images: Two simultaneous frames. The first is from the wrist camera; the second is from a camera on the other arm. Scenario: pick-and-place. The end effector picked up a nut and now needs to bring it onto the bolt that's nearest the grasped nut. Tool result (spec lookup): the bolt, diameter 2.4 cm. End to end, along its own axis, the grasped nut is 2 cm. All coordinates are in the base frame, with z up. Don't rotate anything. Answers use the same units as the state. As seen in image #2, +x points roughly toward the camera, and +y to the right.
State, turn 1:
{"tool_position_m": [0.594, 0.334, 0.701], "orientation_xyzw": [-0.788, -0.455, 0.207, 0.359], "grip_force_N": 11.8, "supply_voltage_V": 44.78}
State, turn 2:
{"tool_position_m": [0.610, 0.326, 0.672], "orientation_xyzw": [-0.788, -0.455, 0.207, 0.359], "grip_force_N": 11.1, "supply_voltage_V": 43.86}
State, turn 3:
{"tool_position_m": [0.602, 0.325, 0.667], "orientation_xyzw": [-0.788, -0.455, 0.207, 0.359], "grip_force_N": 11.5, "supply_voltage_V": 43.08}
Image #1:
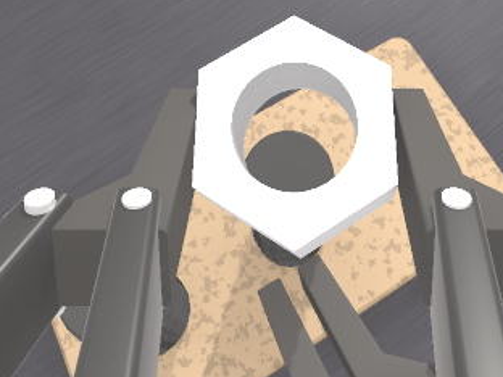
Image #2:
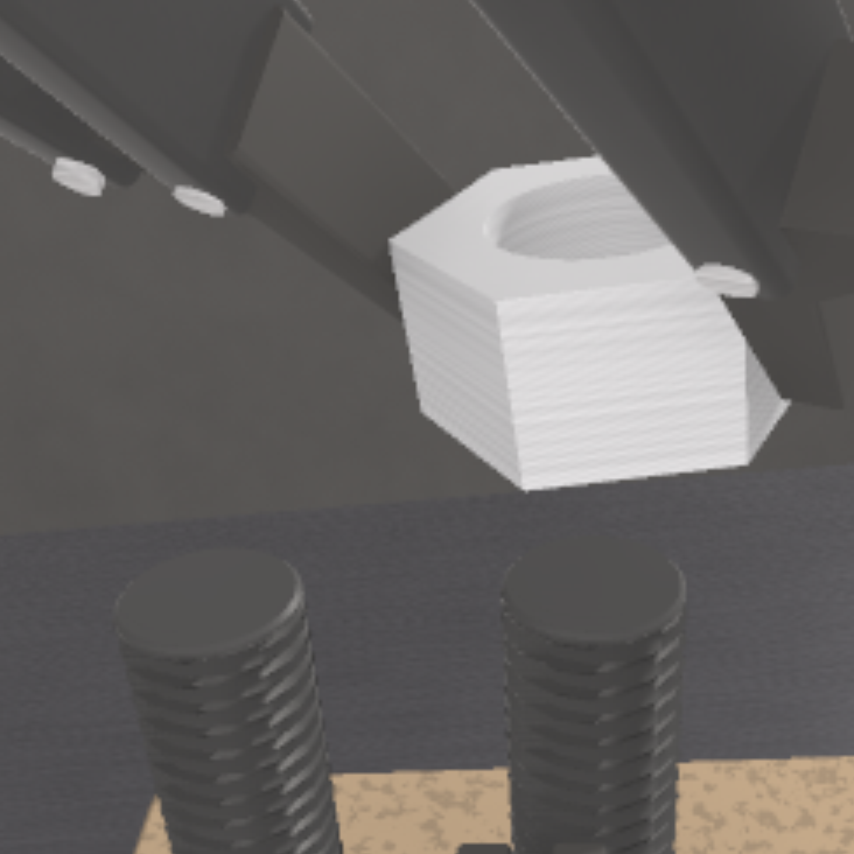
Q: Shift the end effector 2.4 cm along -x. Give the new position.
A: [0.578, 0.325, 0.667]
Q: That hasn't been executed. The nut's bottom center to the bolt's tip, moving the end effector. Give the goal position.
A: [0.601, 0.322, 0.641]
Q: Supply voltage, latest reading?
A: 43.08 V
